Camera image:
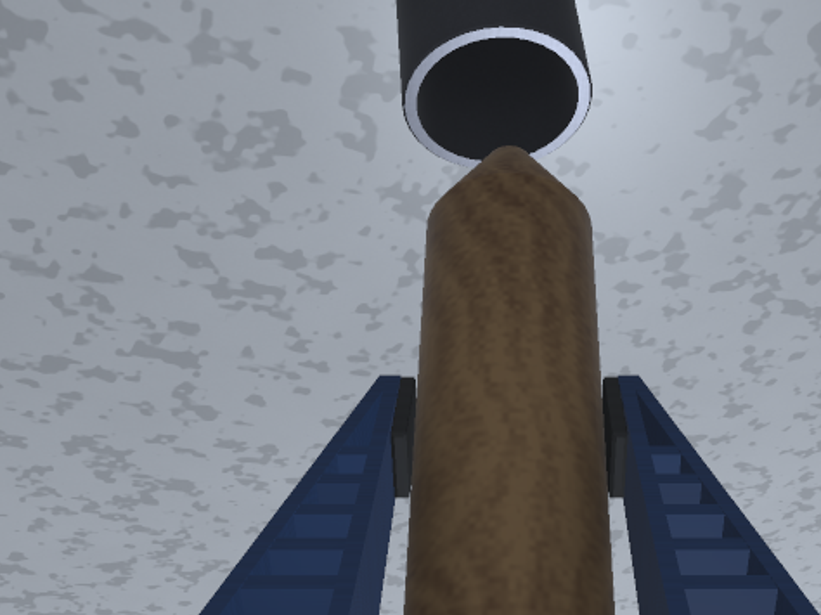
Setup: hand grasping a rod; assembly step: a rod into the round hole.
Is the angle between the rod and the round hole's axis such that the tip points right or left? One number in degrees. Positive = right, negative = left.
5

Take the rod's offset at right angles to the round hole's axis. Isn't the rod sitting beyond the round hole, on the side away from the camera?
Yes

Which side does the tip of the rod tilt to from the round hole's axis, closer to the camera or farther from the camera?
farther

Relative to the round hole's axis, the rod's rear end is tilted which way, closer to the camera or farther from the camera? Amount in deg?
2° closer

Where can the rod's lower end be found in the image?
(509, 161)

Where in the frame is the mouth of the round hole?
(498, 103)

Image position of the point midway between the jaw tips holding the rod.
(509, 406)

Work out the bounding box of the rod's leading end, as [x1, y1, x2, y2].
[488, 145, 530, 176]

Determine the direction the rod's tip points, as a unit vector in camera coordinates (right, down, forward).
[0.00, -0.81, 0.58]

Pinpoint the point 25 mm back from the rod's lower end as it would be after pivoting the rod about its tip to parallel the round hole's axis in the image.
(526, 290)

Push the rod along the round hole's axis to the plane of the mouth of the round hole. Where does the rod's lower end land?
(501, 106)

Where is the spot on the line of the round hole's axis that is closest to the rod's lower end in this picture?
(505, 158)

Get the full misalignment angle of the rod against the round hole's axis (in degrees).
6
